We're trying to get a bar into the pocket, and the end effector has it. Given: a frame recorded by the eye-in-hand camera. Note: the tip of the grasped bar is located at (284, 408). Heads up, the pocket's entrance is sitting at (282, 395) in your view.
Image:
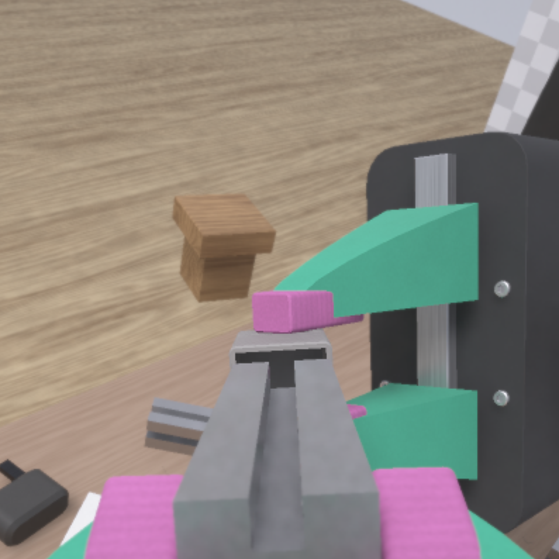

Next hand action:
It's lined up and straight, so push it straight in.
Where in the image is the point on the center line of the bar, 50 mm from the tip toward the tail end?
(282, 479)
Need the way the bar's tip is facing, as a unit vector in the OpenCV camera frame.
[0.02, -0.21, 0.98]
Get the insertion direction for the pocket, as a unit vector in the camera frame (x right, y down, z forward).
[0.01, -0.21, 0.98]
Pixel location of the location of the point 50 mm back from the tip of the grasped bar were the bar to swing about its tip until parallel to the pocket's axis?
(286, 479)
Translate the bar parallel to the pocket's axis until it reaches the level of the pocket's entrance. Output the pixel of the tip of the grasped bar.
(283, 395)
